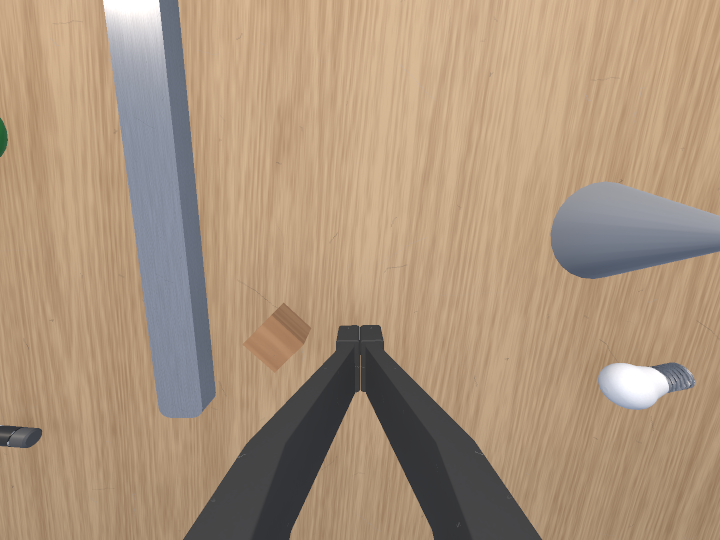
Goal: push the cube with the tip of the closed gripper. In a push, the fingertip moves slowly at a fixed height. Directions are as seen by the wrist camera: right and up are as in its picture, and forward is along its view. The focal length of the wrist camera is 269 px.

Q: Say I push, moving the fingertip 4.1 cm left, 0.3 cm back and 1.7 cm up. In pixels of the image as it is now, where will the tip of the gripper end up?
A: [282, 318]

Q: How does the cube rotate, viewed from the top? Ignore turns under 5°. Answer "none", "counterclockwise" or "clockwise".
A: counterclockwise
